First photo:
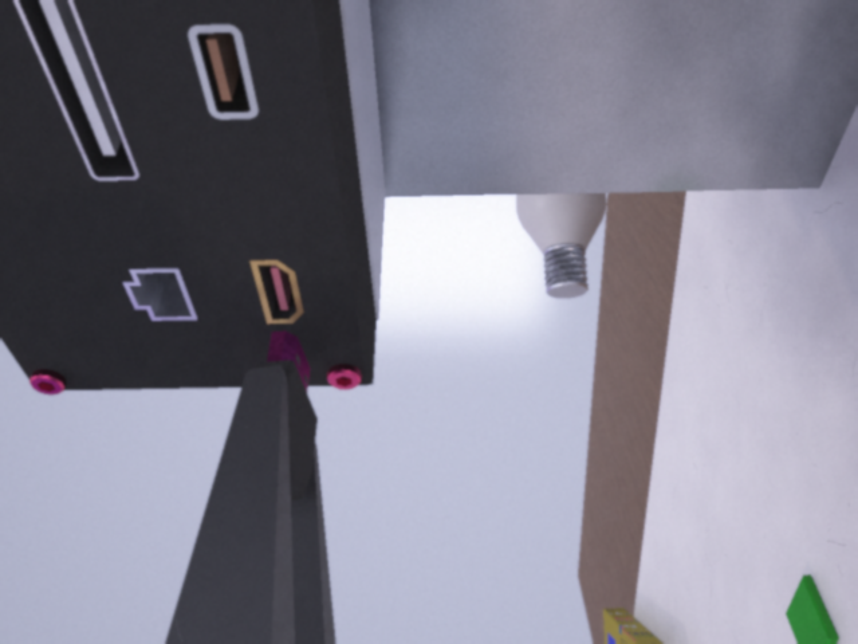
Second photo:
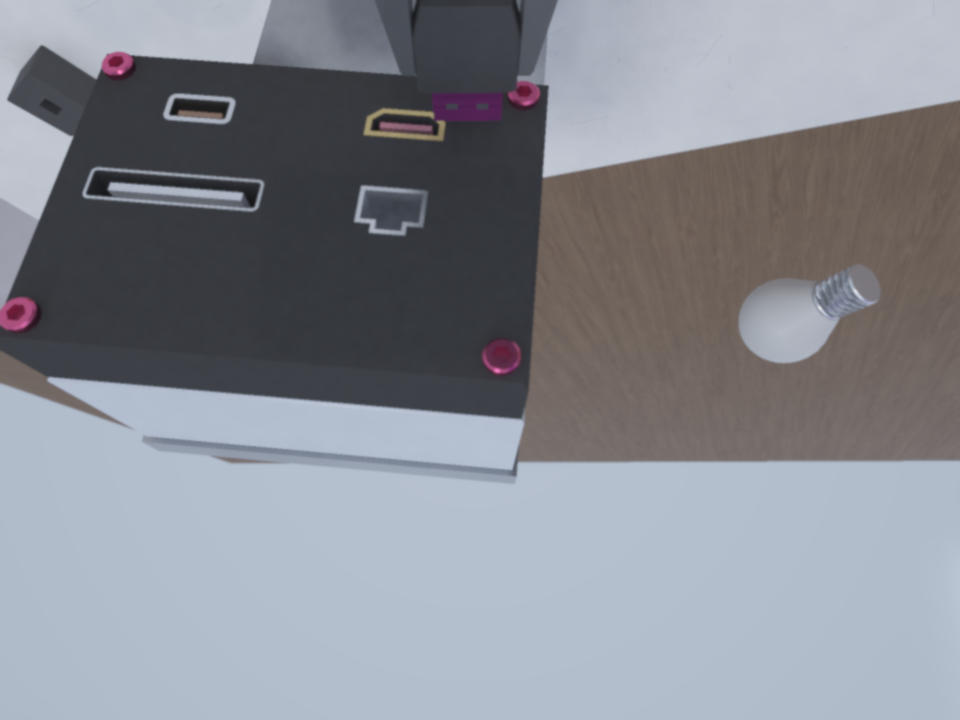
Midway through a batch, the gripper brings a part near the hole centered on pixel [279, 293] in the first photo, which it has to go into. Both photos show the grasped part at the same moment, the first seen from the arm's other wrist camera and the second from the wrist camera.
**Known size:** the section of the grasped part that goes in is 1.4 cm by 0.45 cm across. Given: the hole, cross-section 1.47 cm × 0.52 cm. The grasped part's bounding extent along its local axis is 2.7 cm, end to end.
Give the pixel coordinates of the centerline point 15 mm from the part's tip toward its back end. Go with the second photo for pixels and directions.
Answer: (466, 54)

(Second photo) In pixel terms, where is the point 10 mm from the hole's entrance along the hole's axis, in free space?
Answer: (400, 88)

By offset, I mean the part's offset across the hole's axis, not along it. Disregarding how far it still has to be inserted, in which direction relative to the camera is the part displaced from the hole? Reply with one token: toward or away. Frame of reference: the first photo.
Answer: away

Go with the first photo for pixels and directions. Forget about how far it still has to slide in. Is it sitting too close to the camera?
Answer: No

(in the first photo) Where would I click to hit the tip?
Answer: (293, 353)

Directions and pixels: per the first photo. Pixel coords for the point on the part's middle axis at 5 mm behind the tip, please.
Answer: (290, 373)

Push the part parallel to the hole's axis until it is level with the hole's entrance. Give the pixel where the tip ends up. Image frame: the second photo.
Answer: (467, 125)

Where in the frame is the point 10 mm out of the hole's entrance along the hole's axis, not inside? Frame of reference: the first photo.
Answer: (272, 334)

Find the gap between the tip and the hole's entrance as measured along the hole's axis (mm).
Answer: 3.5

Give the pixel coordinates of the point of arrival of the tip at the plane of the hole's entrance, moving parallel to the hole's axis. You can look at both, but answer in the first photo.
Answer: (295, 339)

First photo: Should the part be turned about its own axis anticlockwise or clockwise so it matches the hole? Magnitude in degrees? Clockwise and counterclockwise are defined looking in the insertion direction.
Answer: 6 deg clockwise

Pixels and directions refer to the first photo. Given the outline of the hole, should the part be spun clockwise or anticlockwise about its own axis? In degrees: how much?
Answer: 6 deg clockwise

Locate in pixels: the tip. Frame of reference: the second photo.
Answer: (467, 113)

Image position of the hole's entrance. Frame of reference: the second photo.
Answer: (405, 124)

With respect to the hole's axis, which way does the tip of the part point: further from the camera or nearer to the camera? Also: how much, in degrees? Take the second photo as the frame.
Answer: 0 deg
